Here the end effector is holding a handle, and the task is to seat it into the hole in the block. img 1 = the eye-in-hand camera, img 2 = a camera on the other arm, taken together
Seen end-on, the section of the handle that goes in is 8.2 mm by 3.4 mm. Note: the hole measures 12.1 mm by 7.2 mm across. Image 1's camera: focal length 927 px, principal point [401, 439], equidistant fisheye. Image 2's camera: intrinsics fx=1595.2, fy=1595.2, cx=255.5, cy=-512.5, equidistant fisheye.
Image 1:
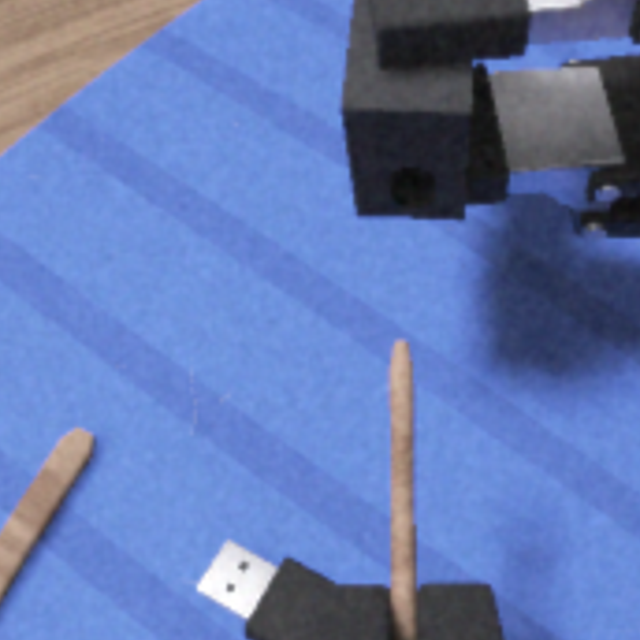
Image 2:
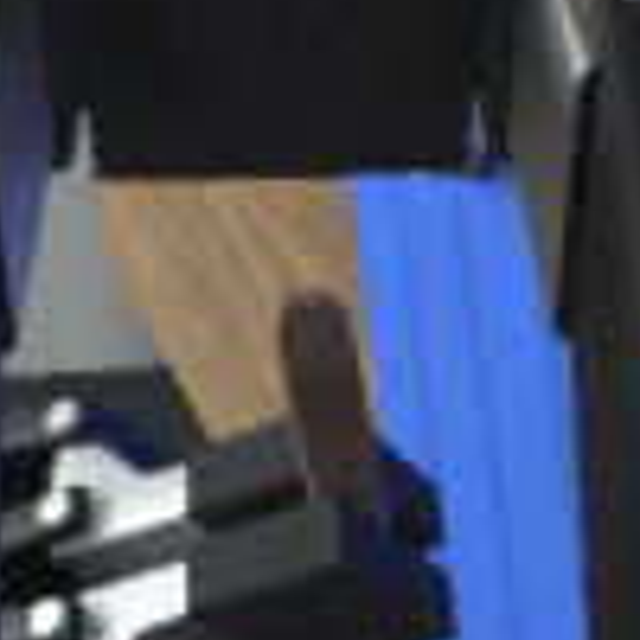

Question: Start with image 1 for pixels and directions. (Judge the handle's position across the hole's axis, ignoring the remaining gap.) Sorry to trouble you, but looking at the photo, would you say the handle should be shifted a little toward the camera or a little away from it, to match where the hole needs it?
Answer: away

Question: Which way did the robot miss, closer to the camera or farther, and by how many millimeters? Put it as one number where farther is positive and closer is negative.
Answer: -3.5 mm

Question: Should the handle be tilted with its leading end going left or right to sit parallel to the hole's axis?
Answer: right

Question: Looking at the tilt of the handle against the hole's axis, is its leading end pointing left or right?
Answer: left

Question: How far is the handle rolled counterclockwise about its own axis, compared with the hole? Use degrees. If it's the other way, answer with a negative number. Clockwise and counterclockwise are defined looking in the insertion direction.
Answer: -2

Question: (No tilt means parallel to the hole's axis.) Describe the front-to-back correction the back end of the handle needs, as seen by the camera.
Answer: Leaning toward the camera

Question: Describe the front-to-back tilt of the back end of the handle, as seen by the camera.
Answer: Leaning away from the camera

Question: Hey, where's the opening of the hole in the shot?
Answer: [412, 188]

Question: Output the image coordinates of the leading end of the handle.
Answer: [401, 345]

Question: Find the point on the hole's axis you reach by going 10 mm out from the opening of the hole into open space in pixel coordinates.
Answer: [409, 243]

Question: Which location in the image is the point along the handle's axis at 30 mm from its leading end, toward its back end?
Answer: [403, 558]

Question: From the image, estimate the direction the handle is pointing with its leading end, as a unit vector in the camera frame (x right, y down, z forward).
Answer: [-0.01, -0.99, 0.16]

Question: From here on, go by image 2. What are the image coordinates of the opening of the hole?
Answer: [342, 106]

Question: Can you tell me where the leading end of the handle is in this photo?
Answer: [304, 297]

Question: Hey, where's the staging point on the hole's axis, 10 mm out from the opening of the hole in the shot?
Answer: [341, 179]

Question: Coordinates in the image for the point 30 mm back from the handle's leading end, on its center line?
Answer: [339, 459]

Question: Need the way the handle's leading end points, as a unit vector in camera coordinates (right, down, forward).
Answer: [-0.15, -0.92, -0.36]

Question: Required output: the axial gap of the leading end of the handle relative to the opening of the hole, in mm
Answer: 28.4 mm

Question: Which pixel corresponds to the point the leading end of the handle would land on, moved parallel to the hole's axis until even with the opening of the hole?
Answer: [302, 107]

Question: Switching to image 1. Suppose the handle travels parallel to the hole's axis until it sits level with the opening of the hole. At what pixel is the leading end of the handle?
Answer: [412, 176]
